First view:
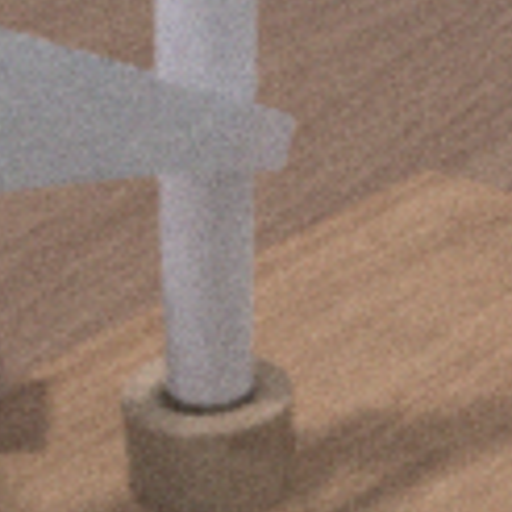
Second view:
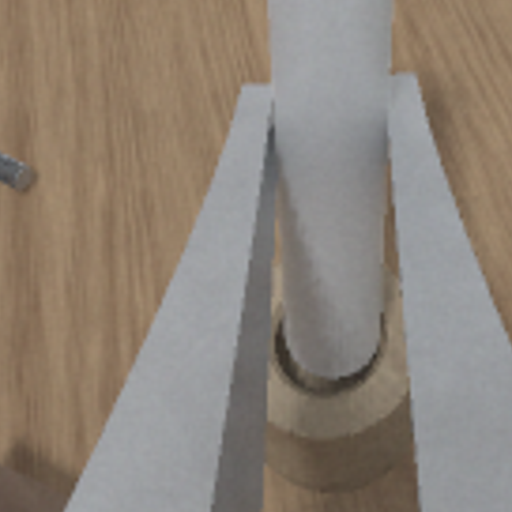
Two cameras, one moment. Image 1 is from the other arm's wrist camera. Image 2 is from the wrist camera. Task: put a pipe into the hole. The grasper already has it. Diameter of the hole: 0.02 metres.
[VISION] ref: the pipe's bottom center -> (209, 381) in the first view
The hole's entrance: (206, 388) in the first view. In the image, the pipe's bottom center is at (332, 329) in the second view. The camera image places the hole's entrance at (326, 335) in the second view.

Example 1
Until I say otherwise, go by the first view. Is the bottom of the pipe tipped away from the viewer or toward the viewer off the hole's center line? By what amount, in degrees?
away, 3 deg

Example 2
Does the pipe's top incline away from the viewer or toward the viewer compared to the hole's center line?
toward

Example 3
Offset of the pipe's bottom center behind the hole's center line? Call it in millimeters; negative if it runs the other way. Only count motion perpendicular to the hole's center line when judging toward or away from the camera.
-1
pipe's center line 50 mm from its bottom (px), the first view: (206, 155)
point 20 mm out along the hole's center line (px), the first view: (201, 301)
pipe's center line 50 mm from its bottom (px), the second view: (331, 162)
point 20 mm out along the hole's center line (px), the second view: (319, 276)
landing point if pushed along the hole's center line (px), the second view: (333, 335)
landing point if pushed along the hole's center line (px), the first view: (209, 390)

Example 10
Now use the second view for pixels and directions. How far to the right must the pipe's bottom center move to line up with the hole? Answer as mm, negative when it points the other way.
-1

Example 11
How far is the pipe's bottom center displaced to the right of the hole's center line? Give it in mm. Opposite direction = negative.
1
